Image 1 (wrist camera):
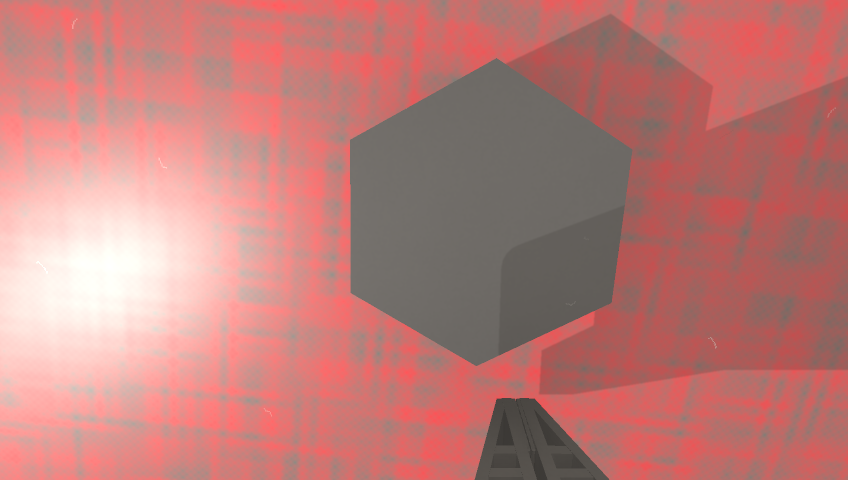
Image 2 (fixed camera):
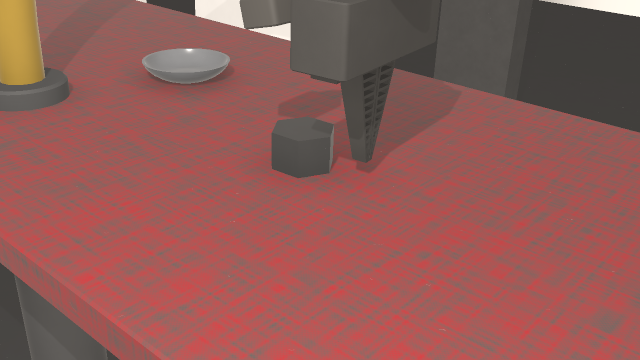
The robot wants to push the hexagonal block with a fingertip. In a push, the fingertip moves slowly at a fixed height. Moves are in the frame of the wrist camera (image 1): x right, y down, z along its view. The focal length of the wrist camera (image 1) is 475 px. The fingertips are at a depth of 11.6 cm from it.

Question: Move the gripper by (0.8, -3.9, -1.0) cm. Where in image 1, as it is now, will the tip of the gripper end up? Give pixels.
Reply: (558, 262)

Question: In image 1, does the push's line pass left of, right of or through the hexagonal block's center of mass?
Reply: Right of it

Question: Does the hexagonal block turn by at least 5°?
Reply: Yes.
